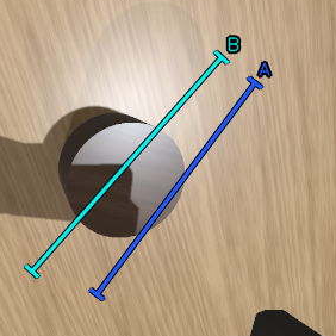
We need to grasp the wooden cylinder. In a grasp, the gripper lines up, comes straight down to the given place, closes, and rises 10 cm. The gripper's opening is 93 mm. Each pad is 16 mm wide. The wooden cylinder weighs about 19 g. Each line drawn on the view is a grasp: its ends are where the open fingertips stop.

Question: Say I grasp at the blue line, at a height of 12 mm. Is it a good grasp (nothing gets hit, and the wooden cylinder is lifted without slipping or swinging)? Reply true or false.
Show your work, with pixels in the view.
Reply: Open fingertips: [96, 294] and [255, 82]
Way in: clear.
The fingers overlap it by 14 mm from their tips.
They meet a corner or a slope.
That's too steep for friction to hold.
Answer: false
